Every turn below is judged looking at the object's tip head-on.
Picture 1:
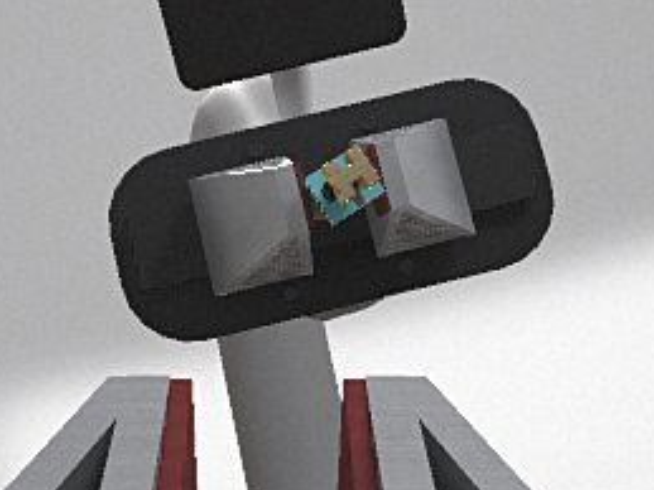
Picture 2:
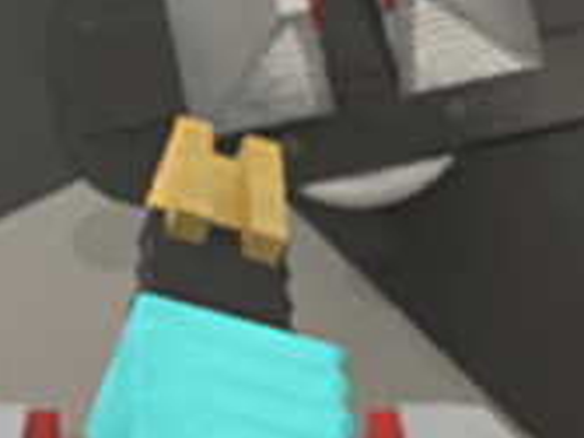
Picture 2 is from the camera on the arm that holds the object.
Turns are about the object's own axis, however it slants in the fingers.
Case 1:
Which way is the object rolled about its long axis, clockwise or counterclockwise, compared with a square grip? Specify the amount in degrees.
Counterclockwise, 19 degrees
